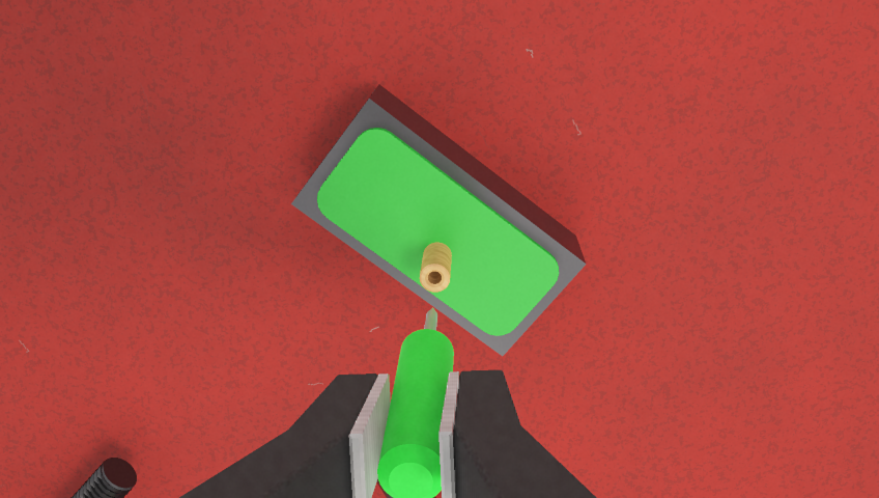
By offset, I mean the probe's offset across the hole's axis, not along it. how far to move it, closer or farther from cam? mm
closer, 5 mm

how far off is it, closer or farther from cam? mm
farther, 5 mm

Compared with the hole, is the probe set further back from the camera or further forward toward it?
Further back
